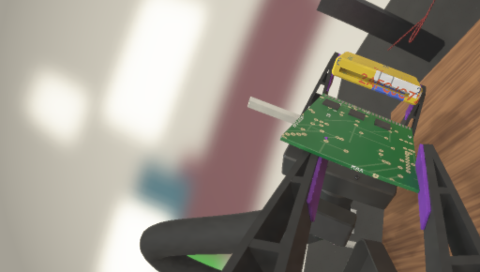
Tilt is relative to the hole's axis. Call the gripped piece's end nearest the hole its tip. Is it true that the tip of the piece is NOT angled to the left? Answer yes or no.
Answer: yes
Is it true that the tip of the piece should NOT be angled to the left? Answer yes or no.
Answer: no
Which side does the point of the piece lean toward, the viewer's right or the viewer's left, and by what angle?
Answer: The viewer's right, 2°
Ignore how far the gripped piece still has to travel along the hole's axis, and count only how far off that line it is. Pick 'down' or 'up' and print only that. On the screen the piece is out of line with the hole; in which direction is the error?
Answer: down
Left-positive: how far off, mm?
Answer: 2 mm
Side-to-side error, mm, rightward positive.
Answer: -2 mm
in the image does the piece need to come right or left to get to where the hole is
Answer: right
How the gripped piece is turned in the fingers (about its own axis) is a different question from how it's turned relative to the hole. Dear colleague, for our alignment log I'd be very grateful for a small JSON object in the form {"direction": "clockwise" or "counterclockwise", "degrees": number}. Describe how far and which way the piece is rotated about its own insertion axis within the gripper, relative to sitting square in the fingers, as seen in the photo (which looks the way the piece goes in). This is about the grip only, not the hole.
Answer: {"direction": "clockwise", "degrees": 17}
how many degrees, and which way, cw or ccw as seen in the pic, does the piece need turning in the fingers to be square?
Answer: 17° ccw
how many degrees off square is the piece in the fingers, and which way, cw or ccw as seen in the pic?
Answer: 17° cw
